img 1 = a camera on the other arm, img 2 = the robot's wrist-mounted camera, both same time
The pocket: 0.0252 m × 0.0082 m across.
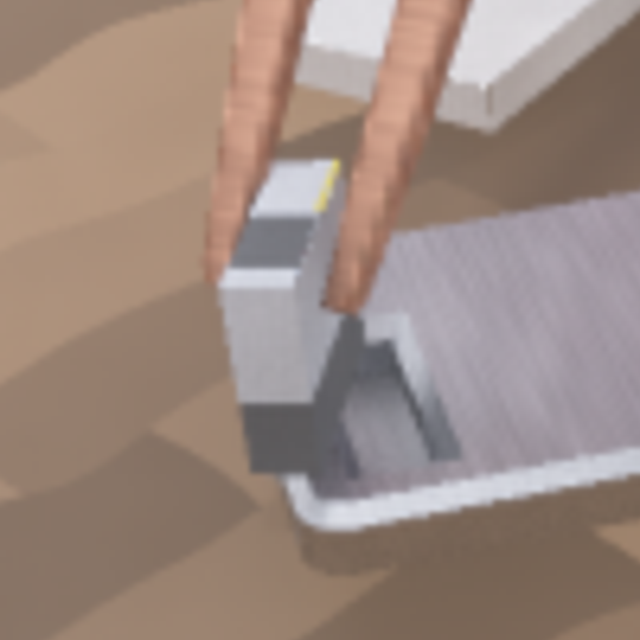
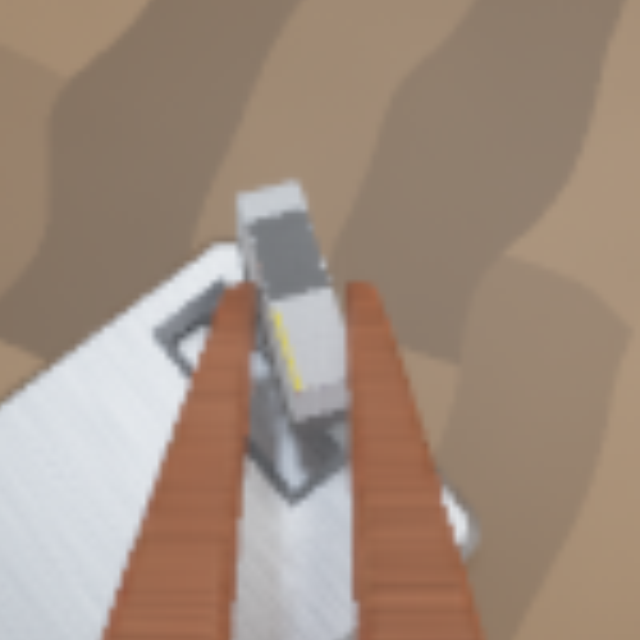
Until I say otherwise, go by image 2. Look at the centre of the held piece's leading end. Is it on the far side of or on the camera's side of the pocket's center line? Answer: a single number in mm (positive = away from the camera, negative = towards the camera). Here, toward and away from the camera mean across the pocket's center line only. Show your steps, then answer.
Image 2: bottom at (292, 339), pocket at (256, 390)
Image 1: bottom at (310, 407), pocket at (377, 392)
Let g be the gap along the axis, d the offset away from image 2's camera, and s the offset to the right in image 2
s ≈ 5.2 mm
In image 2 it looks 5.6 mm out along the axis: 0.25 g + 0.97 d - 0.05 s = 5.6
In image 1 it looks -0.9 mm out along the axis: 0.83 g - 0.51 d + 0.23 s = -0.9
Solving: g = 1.0 mm, d = 5.8 mm
Answer: 5.8
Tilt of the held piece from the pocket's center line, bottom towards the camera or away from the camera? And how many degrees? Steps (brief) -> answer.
If it were straight, the held piece would be seen about 16° from end-on
It's seen about 16° from end-on
Its back end leans 16 - 16 = 0°
Answer: 0 degrees
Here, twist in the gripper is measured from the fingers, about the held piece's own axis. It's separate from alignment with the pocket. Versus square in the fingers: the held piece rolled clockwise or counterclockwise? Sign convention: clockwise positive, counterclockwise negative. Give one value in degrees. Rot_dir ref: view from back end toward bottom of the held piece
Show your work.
Across its bottom, its midline runs from (264, 347) to (320, 332)
Square in the fingers, that would run from (263, 339) to (322, 340)
So it's rolled about 17° counterclockwise
Answer: -17
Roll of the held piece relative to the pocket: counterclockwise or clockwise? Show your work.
Across its bottom, its midline runs from (264, 347) to (320, 332)
Matched to the pocket, that would run from (269, 357) to (315, 322)
So it's rolled about 22° clockwise
Answer: Clockwise
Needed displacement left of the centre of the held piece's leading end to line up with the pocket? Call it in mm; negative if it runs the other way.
5.2
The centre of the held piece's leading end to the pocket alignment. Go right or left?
Left
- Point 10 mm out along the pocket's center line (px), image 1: (369, 312)
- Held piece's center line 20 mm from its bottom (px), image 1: (285, 243)
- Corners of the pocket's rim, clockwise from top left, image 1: (317, 336), (390, 323), (442, 451), (363, 465)
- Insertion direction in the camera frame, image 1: [0.08, 0.83, 0.56]
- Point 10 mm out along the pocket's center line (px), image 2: (253, 369)
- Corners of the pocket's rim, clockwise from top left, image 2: (169, 334), (220, 296), (344, 446), (293, 486)
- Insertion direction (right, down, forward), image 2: [0.00, 0.36, 0.93]
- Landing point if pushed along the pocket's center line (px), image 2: (293, 342)
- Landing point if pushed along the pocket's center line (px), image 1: (311, 415)
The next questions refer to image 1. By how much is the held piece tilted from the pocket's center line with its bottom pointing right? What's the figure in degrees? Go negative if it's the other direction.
2
